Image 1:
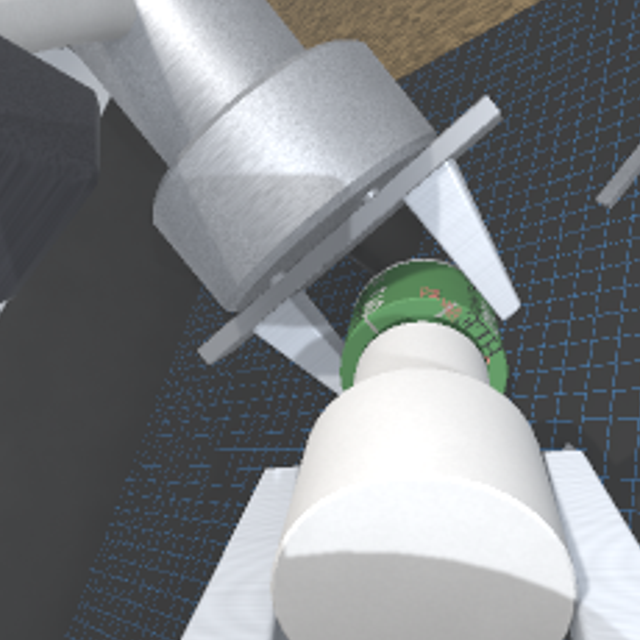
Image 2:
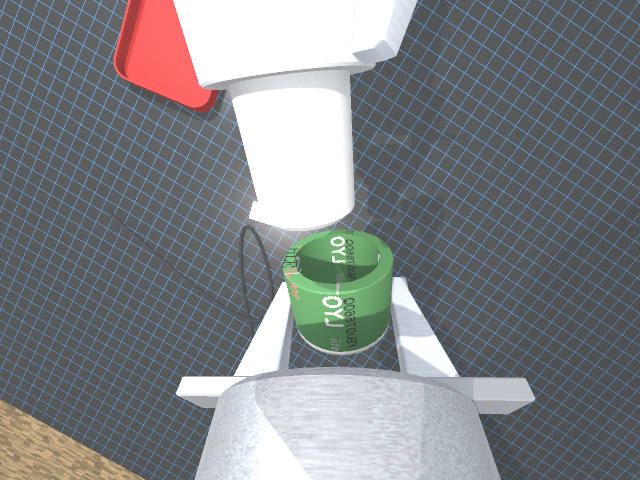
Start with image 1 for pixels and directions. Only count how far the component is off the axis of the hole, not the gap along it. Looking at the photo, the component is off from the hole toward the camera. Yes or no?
Yes
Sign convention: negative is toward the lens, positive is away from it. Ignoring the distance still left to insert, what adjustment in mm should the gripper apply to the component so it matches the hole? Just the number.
11.0
